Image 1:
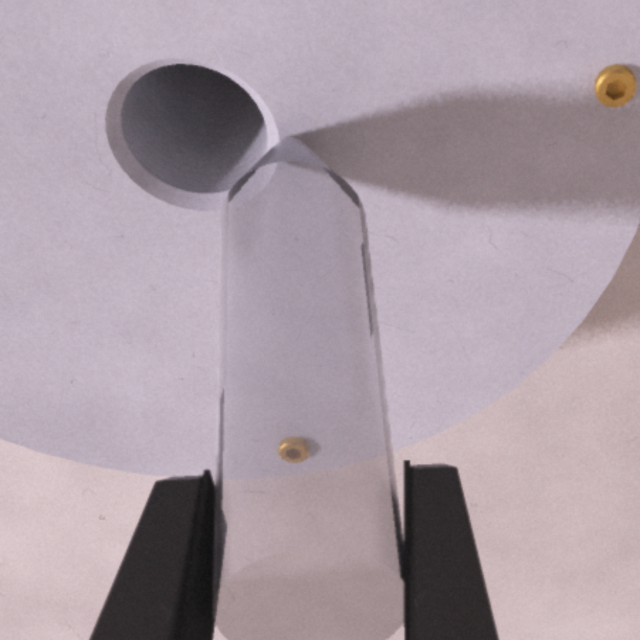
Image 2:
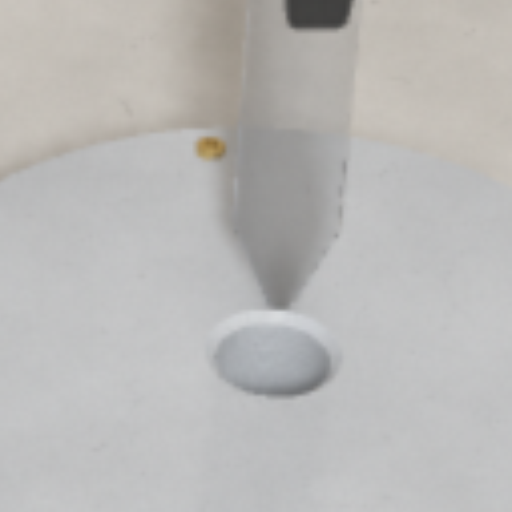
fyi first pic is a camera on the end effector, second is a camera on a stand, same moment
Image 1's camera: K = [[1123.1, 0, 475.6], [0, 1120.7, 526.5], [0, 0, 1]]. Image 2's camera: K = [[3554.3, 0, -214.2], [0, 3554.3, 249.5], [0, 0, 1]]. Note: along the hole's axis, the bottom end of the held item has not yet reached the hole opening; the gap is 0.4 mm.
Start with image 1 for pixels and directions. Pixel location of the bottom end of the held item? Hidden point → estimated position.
(290, 152)

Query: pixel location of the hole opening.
(193, 138)

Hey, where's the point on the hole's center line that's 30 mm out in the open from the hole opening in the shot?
(166, 267)

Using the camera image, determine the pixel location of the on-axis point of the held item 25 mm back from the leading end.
(295, 256)

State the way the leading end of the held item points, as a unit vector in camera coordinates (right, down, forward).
[-0.13, -0.77, 0.63]

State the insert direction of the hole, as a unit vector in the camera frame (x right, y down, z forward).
[-0.04, -0.77, 0.63]

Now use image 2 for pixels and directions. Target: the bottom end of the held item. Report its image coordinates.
(280, 303)

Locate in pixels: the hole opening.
(273, 352)

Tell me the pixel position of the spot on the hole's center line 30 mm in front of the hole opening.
(286, 222)

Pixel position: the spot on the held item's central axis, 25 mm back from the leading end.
(289, 189)

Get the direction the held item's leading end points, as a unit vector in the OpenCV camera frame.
[0.01, 0.84, 0.55]

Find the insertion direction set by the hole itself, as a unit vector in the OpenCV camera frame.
[0.01, 0.78, 0.62]

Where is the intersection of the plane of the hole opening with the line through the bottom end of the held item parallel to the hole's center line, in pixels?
(279, 304)

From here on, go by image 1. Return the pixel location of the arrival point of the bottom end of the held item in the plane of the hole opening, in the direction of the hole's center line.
(290, 151)

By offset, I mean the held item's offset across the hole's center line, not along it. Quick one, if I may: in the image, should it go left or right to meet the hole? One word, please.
left

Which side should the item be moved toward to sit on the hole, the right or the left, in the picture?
left

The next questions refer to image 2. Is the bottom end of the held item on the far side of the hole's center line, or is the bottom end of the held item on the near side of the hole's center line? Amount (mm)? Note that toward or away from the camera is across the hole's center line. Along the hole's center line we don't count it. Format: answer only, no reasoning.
far side, 14.1 mm

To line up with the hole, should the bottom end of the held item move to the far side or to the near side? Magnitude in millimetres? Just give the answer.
near side, 14.1 mm
